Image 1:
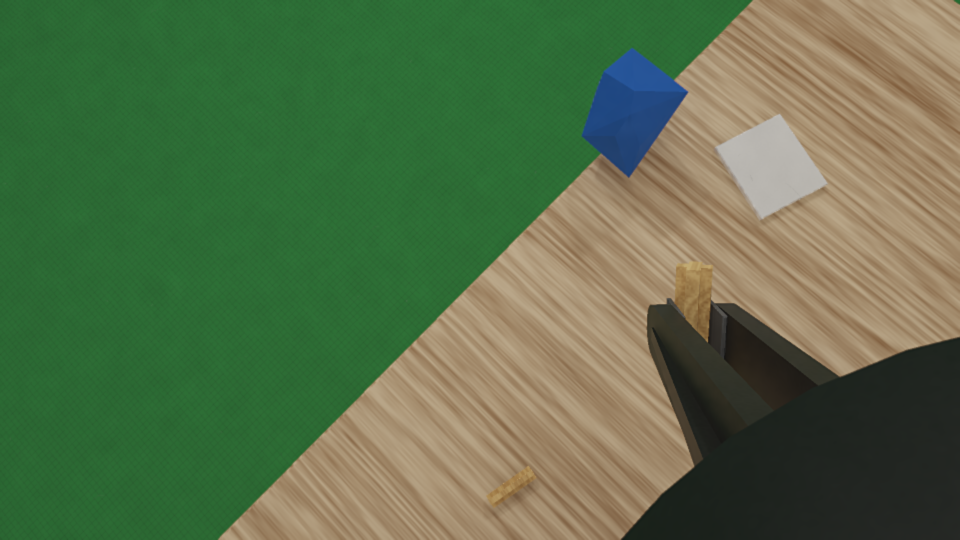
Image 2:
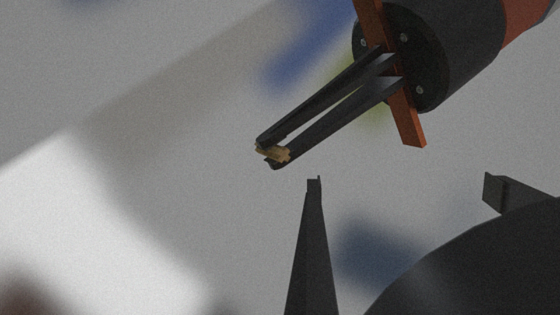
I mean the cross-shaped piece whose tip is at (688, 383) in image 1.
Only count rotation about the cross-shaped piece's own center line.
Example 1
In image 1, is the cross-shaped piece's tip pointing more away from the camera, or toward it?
away

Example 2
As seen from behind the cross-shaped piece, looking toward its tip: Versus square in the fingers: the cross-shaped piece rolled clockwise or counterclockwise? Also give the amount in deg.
clockwise, 20°

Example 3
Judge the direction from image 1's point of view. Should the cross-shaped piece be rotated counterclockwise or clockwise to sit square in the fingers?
counterclockwise

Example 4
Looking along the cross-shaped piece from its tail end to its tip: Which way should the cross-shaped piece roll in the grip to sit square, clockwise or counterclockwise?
counterclockwise

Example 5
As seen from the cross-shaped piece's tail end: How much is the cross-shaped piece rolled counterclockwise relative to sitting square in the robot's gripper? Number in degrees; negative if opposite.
-20
